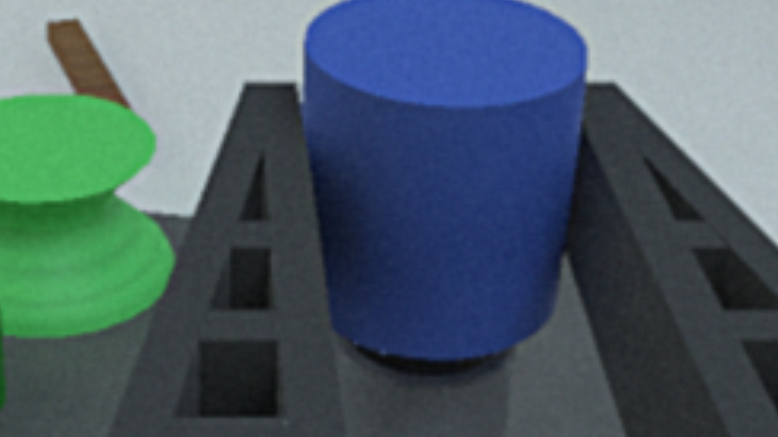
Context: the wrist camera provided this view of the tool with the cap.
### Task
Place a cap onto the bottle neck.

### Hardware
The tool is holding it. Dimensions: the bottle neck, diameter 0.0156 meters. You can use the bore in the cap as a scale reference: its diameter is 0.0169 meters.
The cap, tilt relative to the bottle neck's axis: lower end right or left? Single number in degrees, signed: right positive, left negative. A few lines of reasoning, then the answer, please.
Lower end at (425, 285)
20 mm back along its center line: (443, 66)
If it were straight, that would be at (443, 65)
The difference has a component of 0.0 px right
At about 13.2 px/mm, that's 0.0 / 13.2 = 0.0 mm
Its rear end leans asin(0.0 / 20) = 0° that way
So: 0

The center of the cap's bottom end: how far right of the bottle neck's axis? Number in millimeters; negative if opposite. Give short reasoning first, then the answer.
Lower end at (425, 285), bottle neck at (422, 331)
Gap along the axis ≈ 4.4 mm
Pushed straight on, it lands at (421, 329)
Its miss has a component of 0.5 px left
Scale that way ≈ 12.08 px/mm
Offset = 0.5 / 12.08 = 0.0 mm
So: 0.0

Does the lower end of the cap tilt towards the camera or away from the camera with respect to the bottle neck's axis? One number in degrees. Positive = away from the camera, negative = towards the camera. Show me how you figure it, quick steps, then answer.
If it were straight, the cap would be seen about 57° from end-on
It's seen about 57° from end-on
Its rear end leans 57 - 57 = 0°
So: 0
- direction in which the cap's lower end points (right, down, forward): [0.00, 0.87, 0.50]
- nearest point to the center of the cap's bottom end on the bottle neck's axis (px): (425, 287)
